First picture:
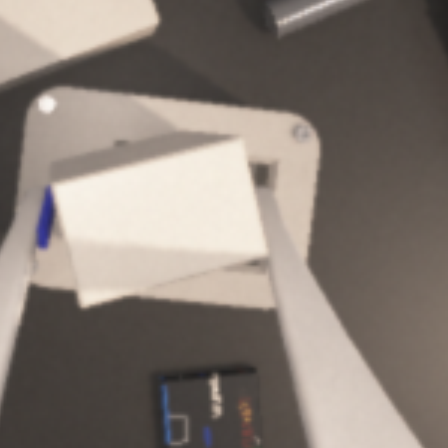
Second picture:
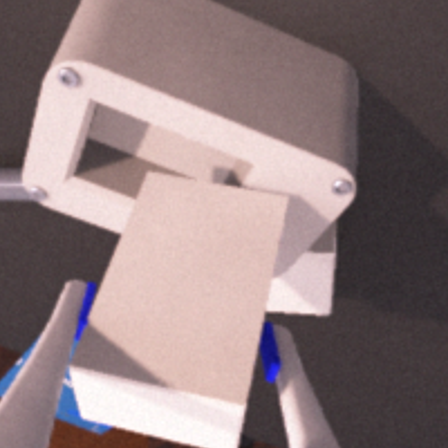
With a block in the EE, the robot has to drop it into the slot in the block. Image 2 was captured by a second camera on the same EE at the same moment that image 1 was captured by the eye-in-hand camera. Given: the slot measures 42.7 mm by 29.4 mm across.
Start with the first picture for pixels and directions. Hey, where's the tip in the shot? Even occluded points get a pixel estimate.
(126, 187)
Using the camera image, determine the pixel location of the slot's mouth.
(190, 208)
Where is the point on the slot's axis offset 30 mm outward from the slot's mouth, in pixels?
(206, 223)
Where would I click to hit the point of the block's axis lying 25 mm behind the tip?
(138, 198)
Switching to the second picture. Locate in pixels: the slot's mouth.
(158, 176)
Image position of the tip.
(215, 213)
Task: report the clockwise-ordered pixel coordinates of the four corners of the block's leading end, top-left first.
(151, 171), (285, 196), (275, 252), (153, 228)
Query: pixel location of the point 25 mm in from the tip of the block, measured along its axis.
(194, 284)
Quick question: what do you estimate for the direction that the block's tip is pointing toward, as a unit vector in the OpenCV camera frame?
[0.25, -0.76, 0.60]
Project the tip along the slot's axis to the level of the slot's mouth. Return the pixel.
(216, 208)
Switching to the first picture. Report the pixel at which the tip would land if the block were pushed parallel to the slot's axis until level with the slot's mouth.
(126, 187)
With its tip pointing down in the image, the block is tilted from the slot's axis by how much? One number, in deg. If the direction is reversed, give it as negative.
-0.8
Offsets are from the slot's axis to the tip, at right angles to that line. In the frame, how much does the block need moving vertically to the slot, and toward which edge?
5.9 mm, toward the bottom edge
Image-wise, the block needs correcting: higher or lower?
Lower
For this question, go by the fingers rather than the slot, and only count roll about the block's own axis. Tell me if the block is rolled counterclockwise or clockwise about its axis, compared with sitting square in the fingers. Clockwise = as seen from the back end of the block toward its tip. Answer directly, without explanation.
Counterclockwise
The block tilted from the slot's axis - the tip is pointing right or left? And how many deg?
4.6° left
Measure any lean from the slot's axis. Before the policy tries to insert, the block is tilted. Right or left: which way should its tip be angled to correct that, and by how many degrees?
Right, 4.6 degrees
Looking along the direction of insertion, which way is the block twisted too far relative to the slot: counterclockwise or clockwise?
counterclockwise
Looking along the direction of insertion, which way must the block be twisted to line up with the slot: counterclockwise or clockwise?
clockwise
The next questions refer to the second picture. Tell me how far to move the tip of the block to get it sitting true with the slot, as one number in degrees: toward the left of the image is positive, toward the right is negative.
4.5°
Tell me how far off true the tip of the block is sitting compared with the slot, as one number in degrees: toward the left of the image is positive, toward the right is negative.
-4.5°
